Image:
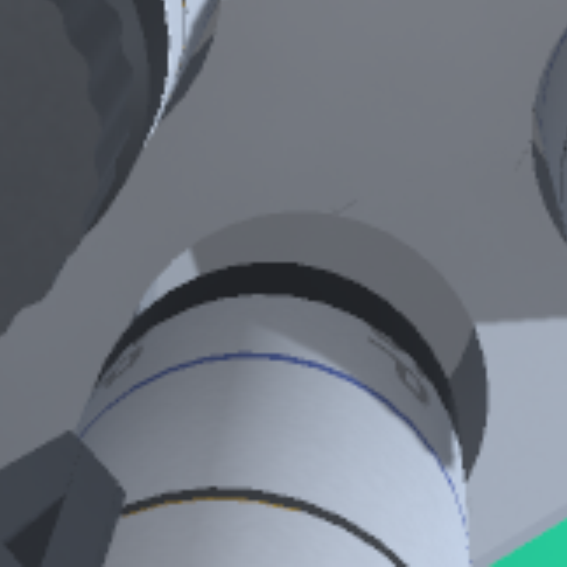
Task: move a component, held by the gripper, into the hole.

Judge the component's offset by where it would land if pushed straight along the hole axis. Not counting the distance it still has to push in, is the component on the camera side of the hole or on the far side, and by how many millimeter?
On the camera side, 1.6 mm.
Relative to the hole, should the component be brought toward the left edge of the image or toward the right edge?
It should be brought toward the right edge.
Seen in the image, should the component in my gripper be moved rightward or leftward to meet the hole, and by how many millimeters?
Rightward, 1.6 mm
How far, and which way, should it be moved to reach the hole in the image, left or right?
1.6 mm right
